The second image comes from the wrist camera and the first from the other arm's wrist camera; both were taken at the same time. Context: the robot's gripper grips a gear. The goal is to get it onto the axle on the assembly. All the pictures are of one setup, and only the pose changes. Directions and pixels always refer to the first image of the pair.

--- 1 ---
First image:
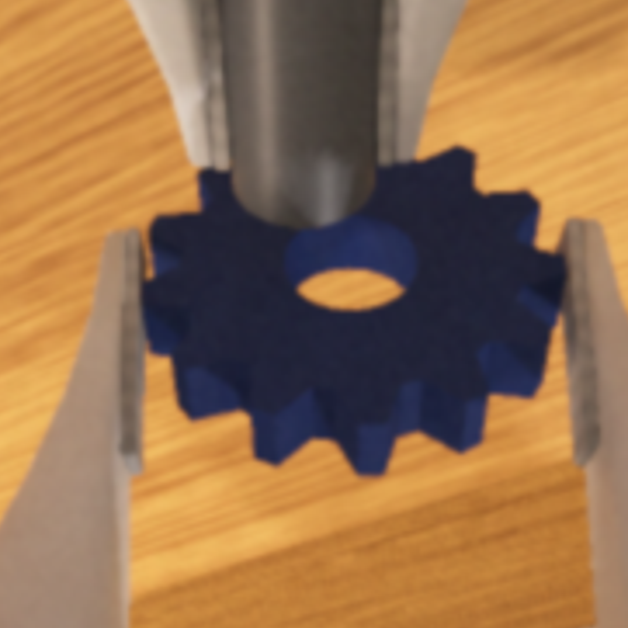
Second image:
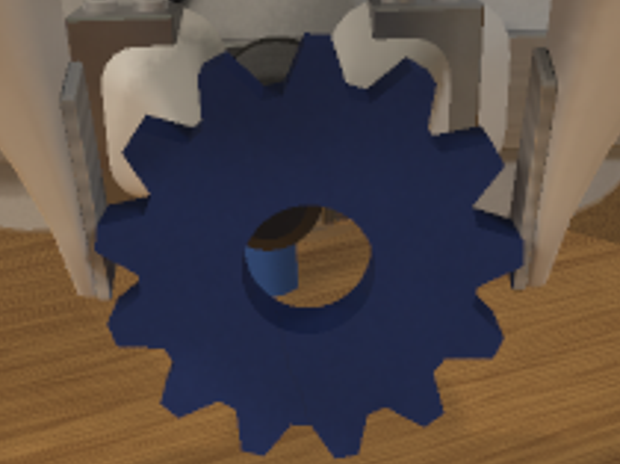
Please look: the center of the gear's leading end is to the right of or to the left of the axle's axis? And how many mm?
Right, 5 mm
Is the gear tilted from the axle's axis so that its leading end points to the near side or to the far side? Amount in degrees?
0°
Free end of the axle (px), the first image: (303,194)
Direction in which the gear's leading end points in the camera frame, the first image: [-0.04, -0.62, -0.78]
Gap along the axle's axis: 11 mm

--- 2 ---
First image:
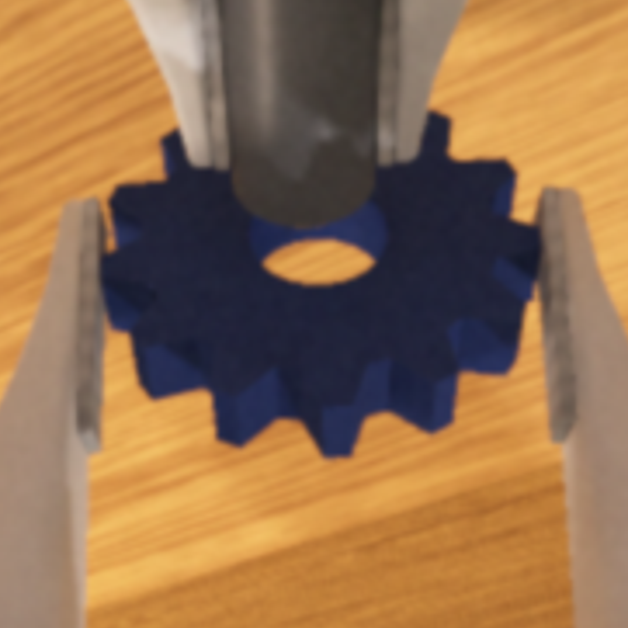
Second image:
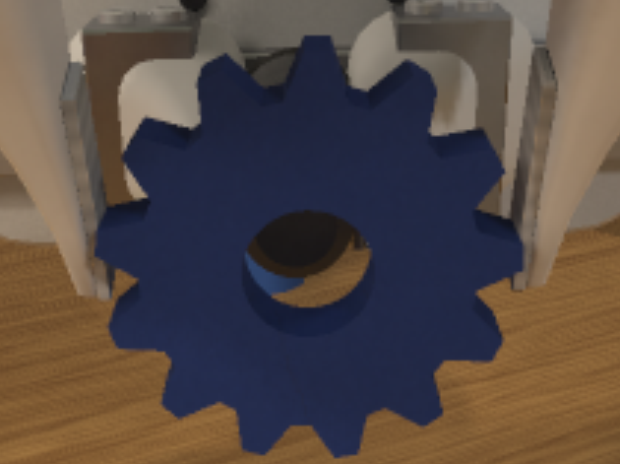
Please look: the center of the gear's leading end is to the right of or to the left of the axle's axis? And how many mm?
Right, 1 mm
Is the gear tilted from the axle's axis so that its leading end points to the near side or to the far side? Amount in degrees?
Near side, 2°
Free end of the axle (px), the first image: (303,194)
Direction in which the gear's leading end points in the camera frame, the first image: [-0.04, -0.59, -0.81]
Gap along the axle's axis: 6 mm

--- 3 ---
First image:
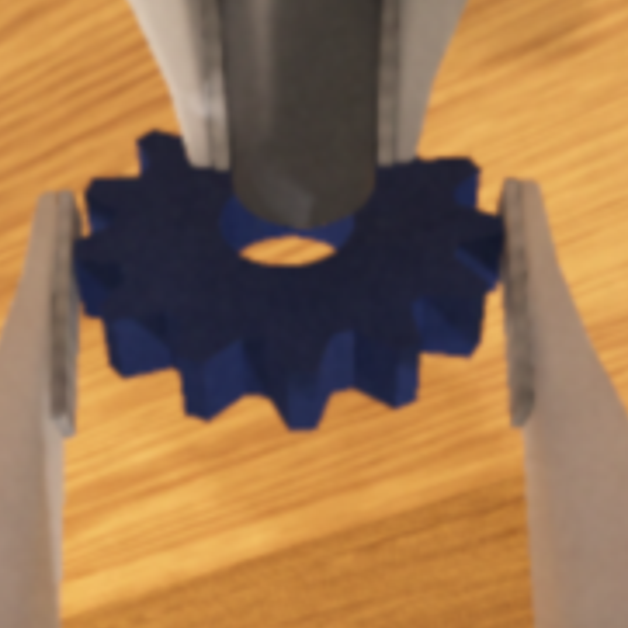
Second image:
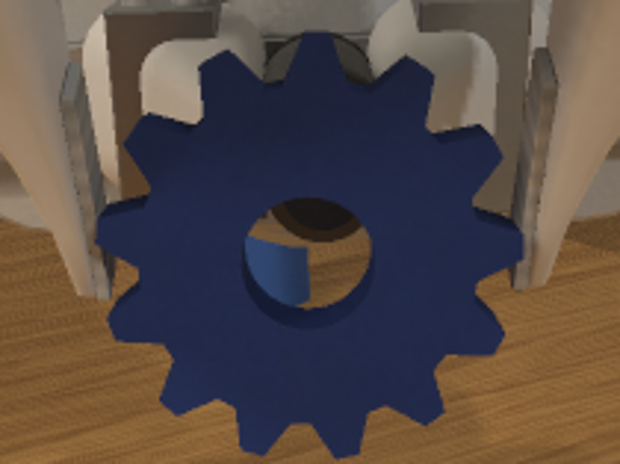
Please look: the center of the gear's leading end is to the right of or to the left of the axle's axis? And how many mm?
Left, 2 mm
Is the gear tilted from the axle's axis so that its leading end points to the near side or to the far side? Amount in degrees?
Far side, 3°
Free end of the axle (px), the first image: (303,194)
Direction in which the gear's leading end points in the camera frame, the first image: [-0.03, -0.67, -0.75]
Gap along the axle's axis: 7 mm
